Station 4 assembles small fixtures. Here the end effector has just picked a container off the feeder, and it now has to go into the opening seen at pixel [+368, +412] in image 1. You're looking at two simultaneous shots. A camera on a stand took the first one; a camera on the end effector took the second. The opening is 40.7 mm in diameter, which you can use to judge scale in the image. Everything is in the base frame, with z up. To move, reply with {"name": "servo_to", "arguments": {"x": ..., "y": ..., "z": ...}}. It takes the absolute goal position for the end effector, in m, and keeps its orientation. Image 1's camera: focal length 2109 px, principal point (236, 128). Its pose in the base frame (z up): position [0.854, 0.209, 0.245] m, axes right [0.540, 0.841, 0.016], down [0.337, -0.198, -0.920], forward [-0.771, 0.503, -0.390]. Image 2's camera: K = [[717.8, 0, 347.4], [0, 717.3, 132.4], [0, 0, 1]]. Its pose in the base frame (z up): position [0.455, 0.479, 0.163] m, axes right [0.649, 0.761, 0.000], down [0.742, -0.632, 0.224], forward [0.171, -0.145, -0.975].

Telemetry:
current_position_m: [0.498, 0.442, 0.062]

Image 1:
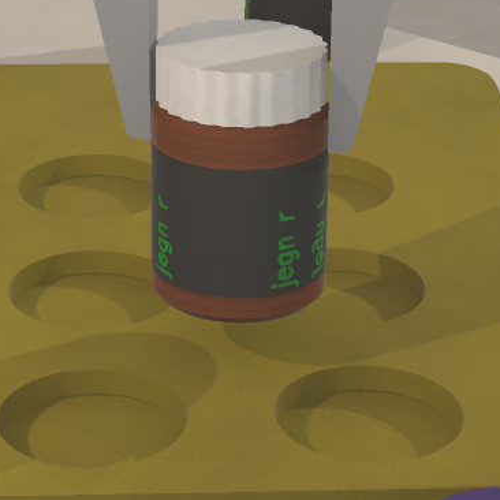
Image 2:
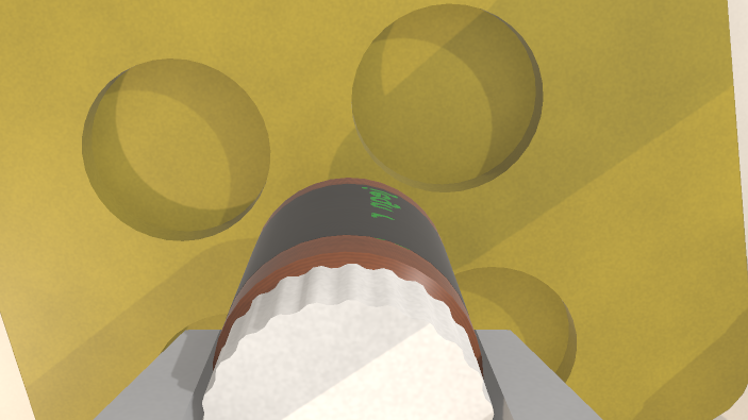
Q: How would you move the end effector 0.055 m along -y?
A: {"name": "servo_to", "arguments": {"x": 0.498, "y": 0.387, "z": 0.062}}
